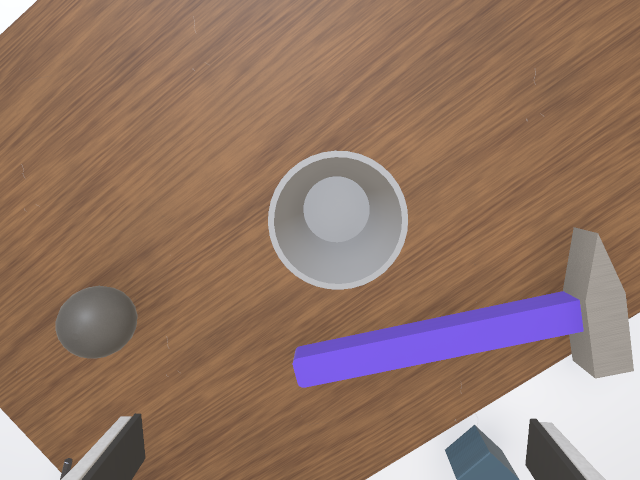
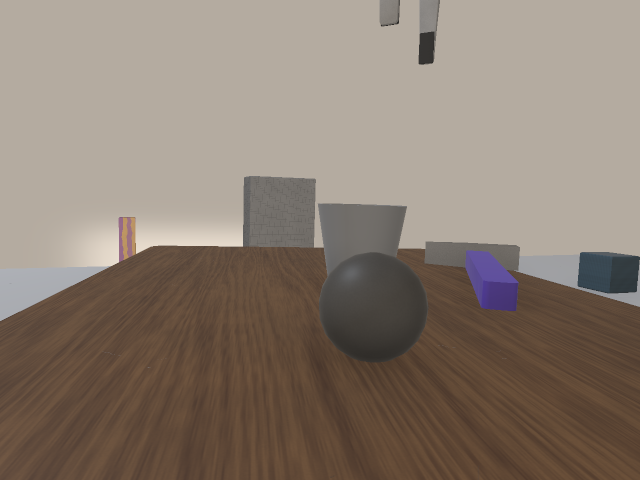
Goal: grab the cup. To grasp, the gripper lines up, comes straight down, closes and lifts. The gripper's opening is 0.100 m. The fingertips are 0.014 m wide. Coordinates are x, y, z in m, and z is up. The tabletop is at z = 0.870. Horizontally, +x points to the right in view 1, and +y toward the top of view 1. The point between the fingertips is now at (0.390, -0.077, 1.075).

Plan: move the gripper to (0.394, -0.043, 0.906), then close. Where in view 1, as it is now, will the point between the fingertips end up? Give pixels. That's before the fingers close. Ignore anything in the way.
(337, 222)

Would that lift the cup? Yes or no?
Yes

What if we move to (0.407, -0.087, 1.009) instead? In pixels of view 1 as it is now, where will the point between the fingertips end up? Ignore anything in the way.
(369, 356)
